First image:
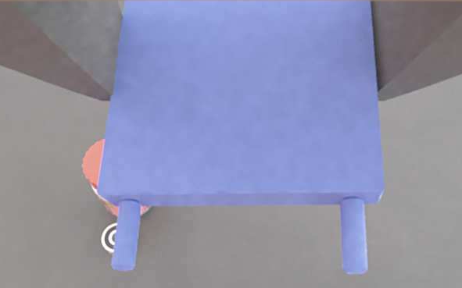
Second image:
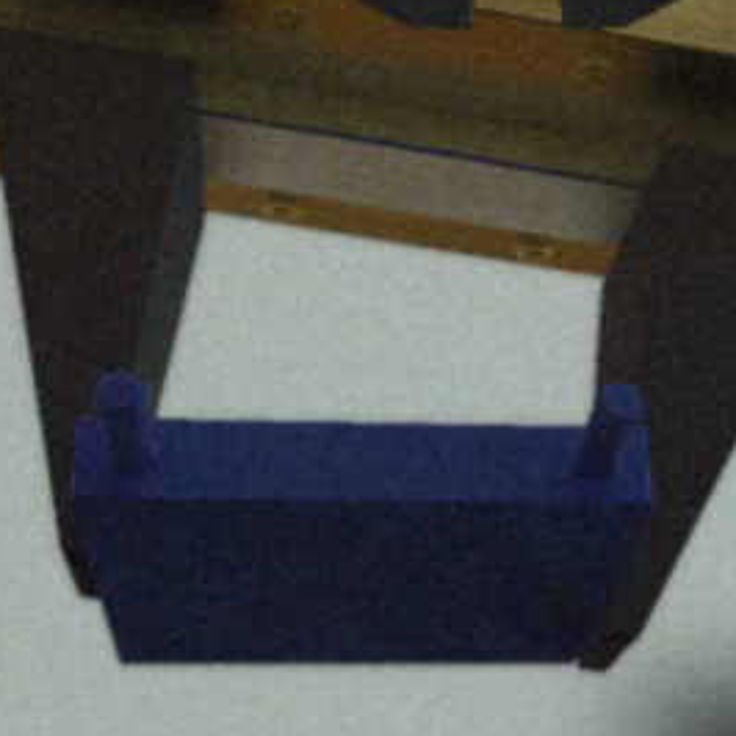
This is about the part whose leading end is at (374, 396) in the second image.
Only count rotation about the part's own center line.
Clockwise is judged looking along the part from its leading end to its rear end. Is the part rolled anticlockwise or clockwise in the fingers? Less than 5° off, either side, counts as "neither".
Anticlockwise

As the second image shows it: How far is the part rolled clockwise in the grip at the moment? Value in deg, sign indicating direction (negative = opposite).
-8

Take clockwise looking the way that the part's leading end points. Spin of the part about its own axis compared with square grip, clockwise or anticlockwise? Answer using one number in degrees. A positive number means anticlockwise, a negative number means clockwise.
-8
